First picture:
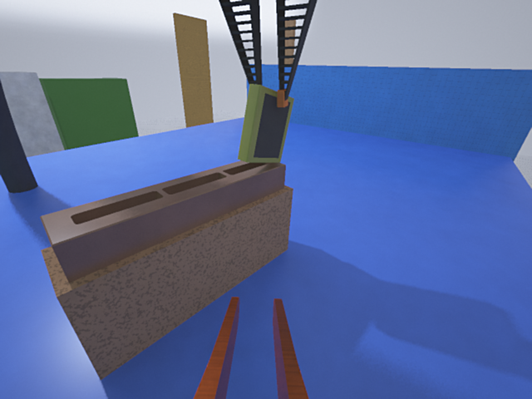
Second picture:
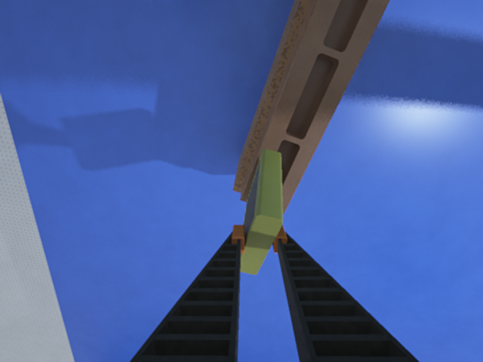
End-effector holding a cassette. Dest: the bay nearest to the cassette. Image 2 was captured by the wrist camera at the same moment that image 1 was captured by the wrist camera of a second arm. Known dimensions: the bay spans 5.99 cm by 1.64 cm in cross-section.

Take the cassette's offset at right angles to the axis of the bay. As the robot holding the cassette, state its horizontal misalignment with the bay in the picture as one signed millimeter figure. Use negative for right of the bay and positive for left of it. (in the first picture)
-12.7 mm
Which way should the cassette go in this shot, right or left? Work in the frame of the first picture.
It should go left.
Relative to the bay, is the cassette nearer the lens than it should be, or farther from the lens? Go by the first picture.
Nearer
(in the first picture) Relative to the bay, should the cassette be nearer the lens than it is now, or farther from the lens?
Farther
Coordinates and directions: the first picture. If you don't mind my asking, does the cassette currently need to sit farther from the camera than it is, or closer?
farther
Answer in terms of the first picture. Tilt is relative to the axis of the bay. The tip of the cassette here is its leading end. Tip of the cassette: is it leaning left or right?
Left.
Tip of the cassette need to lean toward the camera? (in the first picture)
No
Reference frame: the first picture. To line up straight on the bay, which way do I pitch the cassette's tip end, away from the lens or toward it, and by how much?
Away from the lens, 10°
